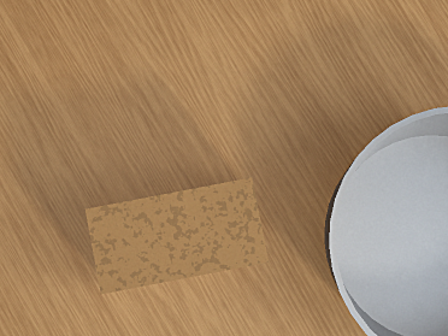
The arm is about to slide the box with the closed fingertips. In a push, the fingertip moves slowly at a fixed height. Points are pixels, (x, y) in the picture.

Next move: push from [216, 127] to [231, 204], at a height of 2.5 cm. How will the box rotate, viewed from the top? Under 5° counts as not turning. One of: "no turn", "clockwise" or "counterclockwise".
clockwise
